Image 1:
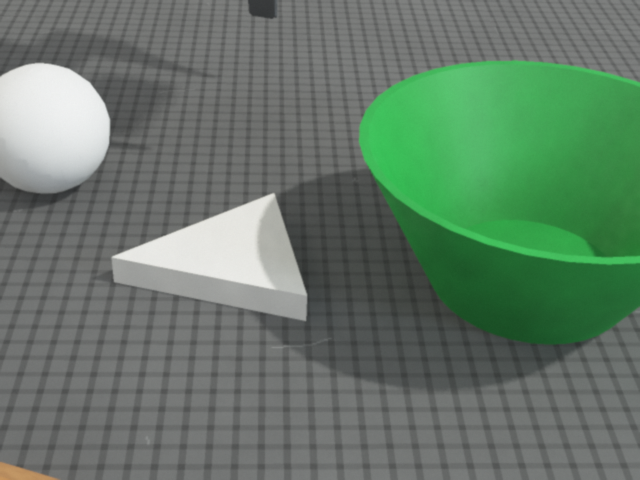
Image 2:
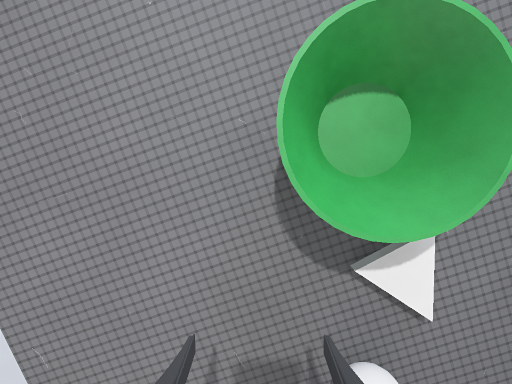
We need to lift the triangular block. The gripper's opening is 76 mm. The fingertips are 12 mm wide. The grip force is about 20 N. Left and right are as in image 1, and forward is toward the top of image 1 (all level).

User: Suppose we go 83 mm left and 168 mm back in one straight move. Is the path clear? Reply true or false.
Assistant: true
